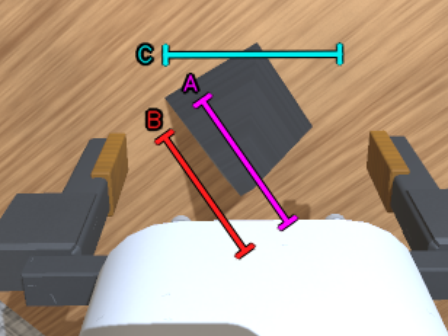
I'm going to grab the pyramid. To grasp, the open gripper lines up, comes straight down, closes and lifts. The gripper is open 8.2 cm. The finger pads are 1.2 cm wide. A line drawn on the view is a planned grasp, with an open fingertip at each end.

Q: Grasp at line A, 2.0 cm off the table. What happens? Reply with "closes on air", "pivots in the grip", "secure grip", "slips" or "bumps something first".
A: secure grip
